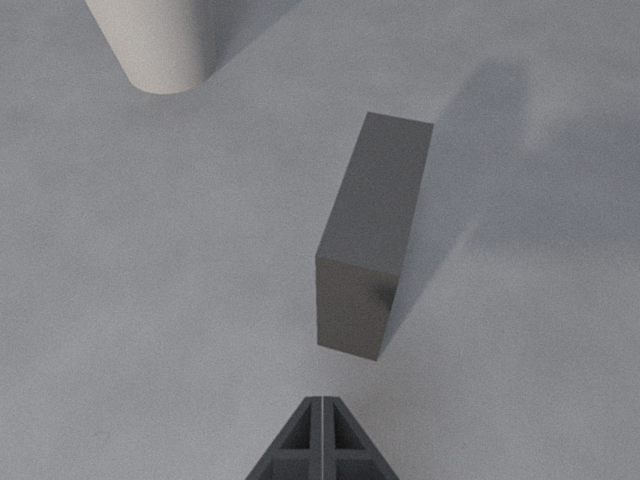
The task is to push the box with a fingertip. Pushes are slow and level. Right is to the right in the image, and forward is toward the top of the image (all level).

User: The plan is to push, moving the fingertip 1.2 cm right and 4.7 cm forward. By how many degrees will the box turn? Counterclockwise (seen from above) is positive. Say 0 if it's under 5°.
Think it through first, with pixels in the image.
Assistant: The push goes from (322, 425) to (360, 262).
In the image, it goes mostly up.
The center of mass is at (372, 241). Projected to the push's height, it's at (379, 196).
The push's line passes through the center of mass.
Pushing up, through the center of mass, slides it with almost no turn.
Answer: 0

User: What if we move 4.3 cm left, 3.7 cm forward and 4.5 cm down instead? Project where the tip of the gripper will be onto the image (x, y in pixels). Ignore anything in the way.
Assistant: (205, 350)

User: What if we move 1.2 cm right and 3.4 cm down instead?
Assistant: (360, 452)
